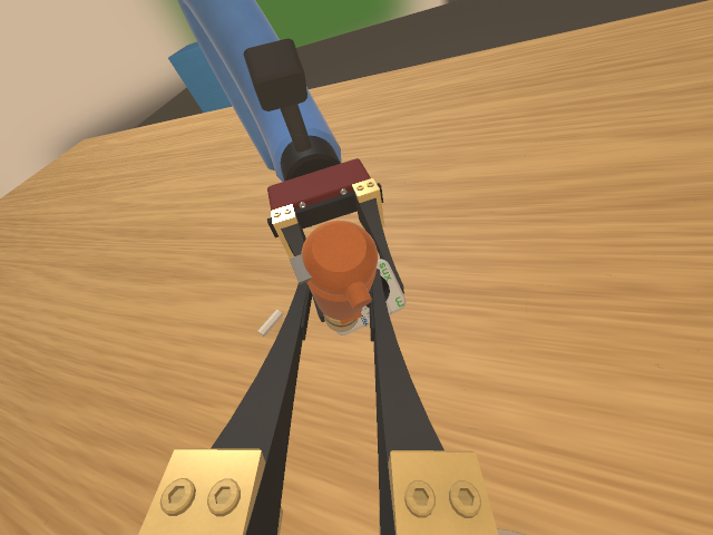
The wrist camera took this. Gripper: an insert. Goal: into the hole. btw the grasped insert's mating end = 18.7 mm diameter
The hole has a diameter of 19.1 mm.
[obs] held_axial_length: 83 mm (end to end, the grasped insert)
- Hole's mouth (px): (372, 290)
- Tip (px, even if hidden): (341, 315)
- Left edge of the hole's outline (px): (355, 290)
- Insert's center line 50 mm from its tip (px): (340, 284)
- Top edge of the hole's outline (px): (372, 273)
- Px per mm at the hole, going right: 1.8
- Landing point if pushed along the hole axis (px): (341, 315)

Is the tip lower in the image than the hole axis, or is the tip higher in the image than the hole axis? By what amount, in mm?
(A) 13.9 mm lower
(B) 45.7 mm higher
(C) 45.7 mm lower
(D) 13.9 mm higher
A

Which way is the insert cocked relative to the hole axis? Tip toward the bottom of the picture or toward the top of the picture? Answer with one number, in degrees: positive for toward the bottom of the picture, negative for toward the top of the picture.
10

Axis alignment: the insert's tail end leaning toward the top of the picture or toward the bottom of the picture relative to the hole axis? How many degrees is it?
Up, 10°

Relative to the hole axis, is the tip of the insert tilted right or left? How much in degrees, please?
Right, 1°
